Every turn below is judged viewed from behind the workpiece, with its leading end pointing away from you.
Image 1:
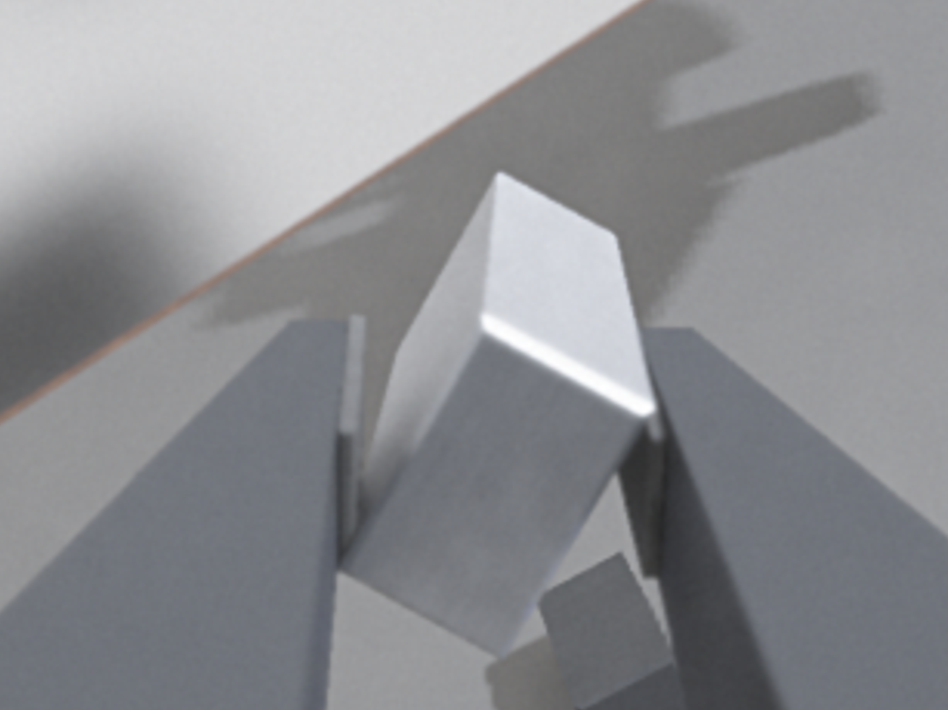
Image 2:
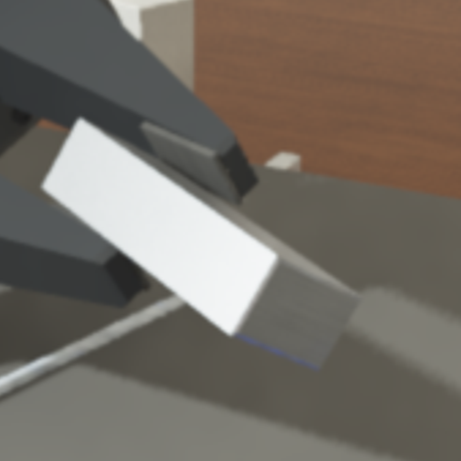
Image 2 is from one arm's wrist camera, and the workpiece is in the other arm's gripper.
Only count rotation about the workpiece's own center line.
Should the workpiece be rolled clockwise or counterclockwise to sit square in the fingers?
Counterclockwise
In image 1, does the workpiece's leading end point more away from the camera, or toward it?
Away
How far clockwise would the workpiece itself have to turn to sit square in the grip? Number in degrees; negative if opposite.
-27
